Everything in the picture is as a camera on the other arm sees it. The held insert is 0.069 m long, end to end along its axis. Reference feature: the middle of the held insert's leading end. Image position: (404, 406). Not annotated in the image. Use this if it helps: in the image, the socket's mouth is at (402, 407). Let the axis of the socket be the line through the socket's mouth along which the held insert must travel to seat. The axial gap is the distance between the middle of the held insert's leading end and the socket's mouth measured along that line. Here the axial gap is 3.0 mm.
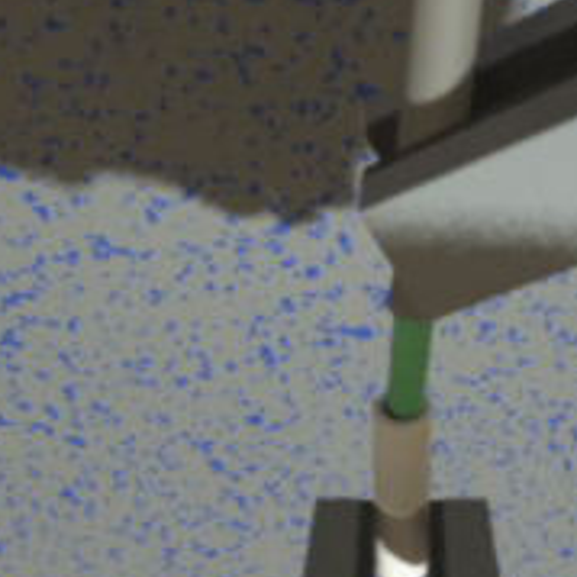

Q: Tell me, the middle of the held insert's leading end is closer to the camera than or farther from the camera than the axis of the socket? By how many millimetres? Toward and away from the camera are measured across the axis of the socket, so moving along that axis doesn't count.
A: closer, 3.0 mm
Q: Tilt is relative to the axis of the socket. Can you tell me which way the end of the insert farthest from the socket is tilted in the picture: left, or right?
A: Right
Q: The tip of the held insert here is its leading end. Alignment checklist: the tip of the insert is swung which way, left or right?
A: left
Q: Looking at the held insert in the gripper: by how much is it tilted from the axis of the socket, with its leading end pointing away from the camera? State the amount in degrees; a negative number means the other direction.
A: -4.0
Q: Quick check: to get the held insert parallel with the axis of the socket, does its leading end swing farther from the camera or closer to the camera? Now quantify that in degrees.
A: farther, 4.0°
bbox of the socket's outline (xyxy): [381, 393, 422, 421]
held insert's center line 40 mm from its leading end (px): (435, 107)
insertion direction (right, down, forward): [0.00, 0.70, 0.72]
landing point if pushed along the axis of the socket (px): (404, 422)
